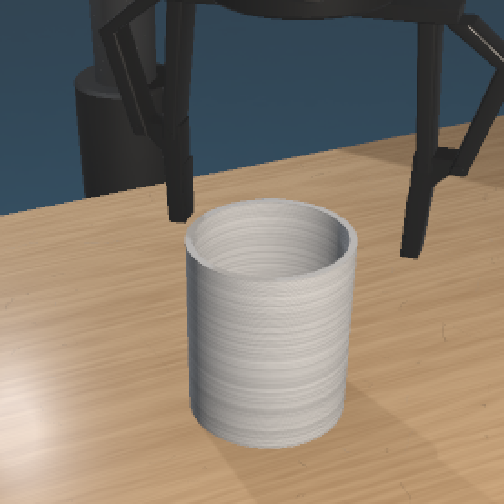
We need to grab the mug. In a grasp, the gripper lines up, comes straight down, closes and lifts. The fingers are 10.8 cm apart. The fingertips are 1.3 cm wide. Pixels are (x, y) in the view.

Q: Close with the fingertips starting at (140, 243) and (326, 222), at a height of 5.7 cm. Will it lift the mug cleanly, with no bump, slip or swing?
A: No.
